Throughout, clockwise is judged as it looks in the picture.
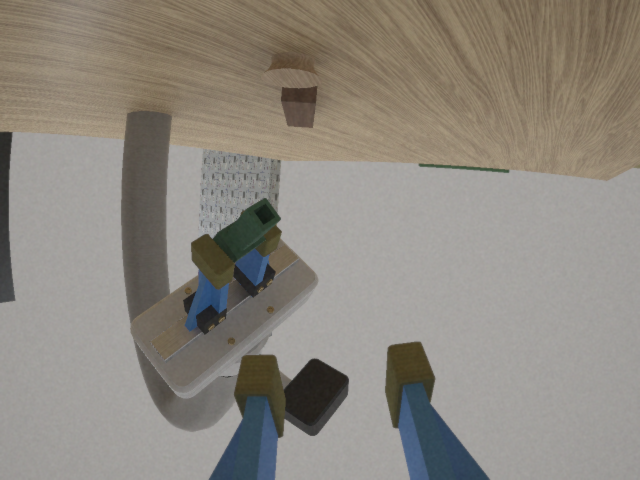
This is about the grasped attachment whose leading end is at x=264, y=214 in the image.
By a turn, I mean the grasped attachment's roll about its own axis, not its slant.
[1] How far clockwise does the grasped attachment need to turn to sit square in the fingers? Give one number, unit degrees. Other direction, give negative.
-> 1
